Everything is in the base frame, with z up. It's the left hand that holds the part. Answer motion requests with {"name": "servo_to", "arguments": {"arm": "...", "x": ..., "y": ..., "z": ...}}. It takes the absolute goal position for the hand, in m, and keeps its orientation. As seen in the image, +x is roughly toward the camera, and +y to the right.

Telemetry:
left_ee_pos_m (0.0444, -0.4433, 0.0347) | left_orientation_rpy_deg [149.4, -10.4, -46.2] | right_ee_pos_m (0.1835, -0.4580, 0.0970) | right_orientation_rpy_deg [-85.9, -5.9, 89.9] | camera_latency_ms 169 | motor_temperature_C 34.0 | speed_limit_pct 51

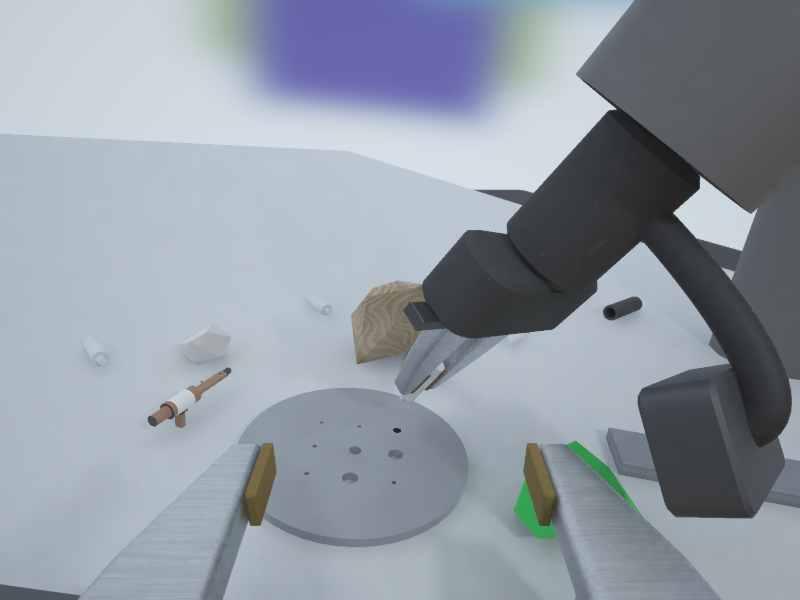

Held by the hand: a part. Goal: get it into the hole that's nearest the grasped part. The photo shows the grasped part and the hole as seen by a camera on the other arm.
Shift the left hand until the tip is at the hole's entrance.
{"name": "servo_to", "arguments": {"arm": "left", "x": 0.0461, "y": -0.4444, "z": 0.0157}}

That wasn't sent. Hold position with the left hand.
{"name": "servo_to", "arguments": {"arm": "left", "x": 0.0444, "y": -0.4433, "z": 0.0347}}
